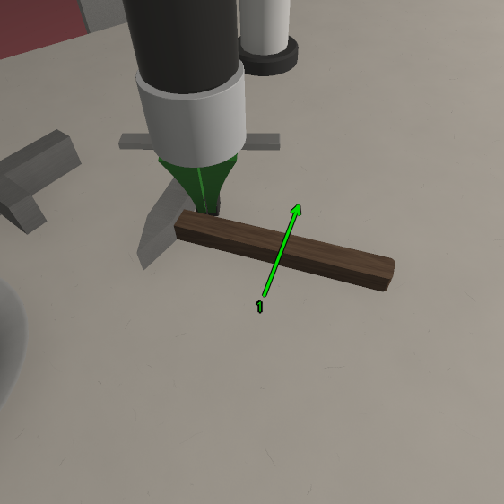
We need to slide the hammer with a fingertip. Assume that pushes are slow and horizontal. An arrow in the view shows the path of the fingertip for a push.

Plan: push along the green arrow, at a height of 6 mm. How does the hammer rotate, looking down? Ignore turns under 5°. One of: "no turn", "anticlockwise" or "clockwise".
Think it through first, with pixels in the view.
The push goes from (264, 295) to (298, 206).
In the view, it goes mostly up.
The center of mass is at (181, 220). Projected to the push's height, it's at (182, 224).
The push's line passes right of the center of mass.
Pushing up, right of the center of mass, turns it counterclockwise.
Answer: anticlockwise
